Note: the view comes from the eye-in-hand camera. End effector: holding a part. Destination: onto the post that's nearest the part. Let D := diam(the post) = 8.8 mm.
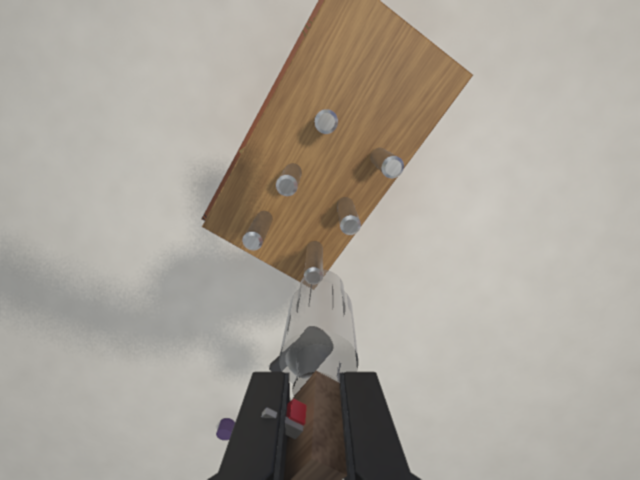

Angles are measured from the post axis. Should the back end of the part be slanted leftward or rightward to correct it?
It should be slanted rightward.

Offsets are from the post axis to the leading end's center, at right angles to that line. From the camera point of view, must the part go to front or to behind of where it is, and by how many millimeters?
To behind, 1 mm

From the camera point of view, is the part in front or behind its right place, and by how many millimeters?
In front, 1 mm

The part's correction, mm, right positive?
-4 mm

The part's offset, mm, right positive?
4 mm
